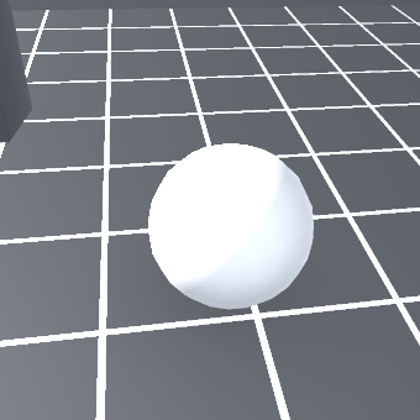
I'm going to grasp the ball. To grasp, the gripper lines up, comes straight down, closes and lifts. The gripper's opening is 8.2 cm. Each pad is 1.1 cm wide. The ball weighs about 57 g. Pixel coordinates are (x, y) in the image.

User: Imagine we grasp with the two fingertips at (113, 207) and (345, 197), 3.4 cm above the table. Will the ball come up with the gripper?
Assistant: Yes.
